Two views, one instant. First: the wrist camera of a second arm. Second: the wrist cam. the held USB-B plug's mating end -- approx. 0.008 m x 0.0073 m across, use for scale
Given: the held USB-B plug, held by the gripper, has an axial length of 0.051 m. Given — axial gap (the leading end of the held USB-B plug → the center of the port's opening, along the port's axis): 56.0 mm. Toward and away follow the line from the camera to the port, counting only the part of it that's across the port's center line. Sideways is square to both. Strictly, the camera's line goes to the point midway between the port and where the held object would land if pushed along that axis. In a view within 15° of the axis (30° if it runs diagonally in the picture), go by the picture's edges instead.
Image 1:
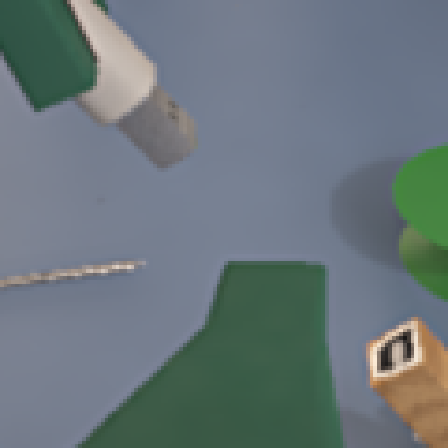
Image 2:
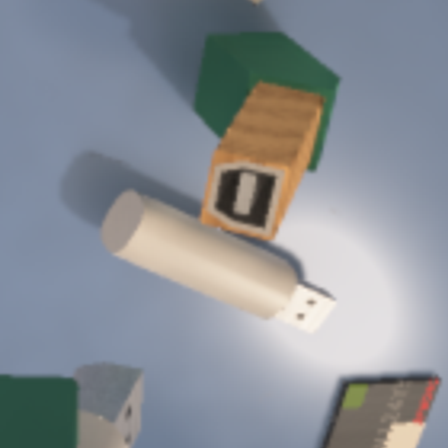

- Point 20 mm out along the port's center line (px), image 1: [330, 282]
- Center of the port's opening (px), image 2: [244, 196]
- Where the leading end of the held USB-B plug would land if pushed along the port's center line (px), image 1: [381, 360]
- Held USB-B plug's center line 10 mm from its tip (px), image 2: [81, 443]
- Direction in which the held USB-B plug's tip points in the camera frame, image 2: [0.36, -0.49, 0.80]
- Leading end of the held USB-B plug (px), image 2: [110, 393]
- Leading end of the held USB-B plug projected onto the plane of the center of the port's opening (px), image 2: [224, 192]
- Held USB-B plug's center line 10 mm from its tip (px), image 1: [137, 106]

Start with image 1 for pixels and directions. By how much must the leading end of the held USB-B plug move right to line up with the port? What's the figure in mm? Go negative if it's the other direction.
2.7

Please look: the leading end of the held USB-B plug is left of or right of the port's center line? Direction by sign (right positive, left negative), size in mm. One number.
-2.7
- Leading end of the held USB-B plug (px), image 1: [179, 149]

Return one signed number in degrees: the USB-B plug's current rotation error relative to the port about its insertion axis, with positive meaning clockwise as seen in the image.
-6

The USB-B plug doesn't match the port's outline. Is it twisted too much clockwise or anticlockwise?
anticlockwise

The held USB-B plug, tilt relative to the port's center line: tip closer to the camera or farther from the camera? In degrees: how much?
0°
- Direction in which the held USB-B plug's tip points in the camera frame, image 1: [0.61, 0.56, 0.56]
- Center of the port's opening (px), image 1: [395, 352]
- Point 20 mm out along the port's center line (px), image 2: [212, 255]
